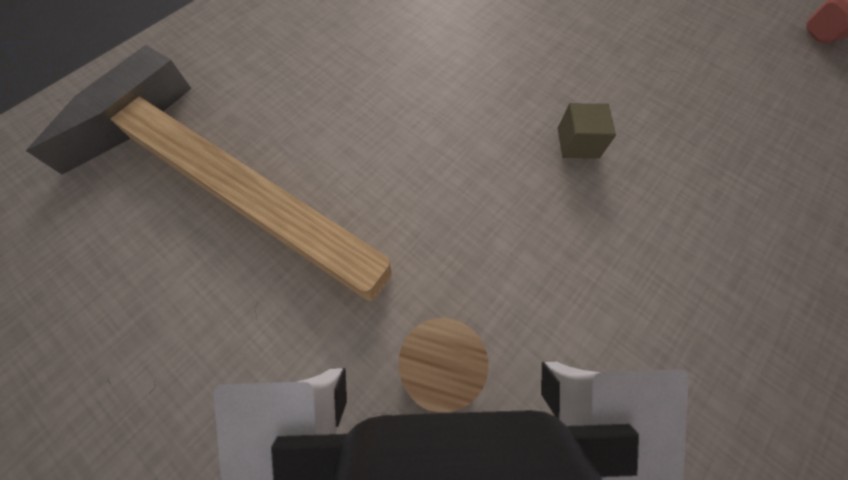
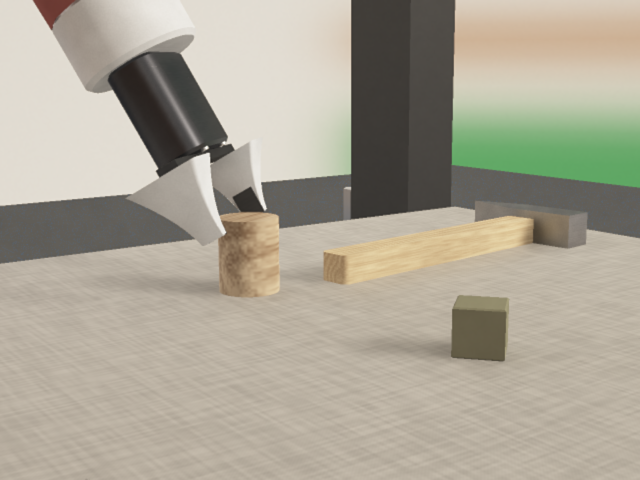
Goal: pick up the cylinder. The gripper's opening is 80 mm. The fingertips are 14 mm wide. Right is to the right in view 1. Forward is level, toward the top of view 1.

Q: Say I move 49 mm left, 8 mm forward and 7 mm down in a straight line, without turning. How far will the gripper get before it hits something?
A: About 24 mm
